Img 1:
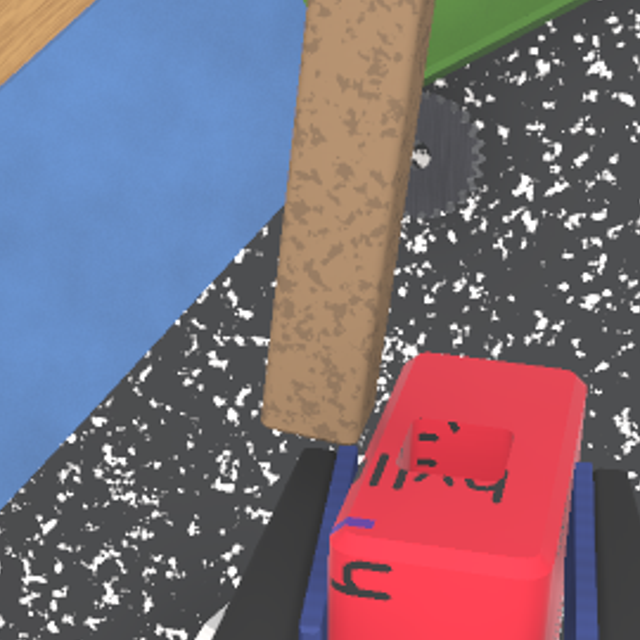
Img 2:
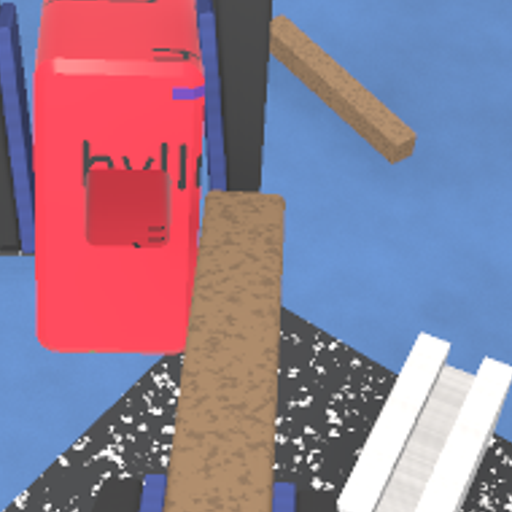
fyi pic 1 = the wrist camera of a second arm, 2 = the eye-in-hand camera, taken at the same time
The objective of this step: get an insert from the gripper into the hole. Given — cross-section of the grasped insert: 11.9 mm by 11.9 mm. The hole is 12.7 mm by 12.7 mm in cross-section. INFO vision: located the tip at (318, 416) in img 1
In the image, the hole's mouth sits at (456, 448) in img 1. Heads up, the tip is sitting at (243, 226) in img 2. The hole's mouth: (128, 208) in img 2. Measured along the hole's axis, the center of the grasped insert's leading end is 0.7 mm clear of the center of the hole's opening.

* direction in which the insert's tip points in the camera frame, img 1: [-0.16, 0.88, 0.46]
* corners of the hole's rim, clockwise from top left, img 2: (85, 168), (172, 170), (169, 248), (84, 246)
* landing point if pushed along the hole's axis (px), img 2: (243, 224)
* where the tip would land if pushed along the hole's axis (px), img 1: (318, 421)
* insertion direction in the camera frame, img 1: [-0.06, 0.89, 0.45]
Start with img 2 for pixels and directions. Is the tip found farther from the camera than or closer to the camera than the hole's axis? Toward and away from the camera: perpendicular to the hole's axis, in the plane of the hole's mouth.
farther
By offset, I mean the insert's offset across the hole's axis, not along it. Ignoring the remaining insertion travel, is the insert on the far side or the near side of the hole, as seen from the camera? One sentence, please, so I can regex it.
It is on the far side.
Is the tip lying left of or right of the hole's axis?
right
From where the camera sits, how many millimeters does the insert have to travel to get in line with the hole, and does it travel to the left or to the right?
17.1 mm, to the left
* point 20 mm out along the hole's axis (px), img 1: (466, 296)
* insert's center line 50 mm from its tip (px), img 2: (228, 401)
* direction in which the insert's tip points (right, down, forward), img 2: [0.03, -0.53, 0.85]
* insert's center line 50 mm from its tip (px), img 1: (371, 13)
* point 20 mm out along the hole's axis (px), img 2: (128, 271)
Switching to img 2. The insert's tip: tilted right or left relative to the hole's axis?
right
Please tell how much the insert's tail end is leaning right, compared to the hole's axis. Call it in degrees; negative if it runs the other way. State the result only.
-6
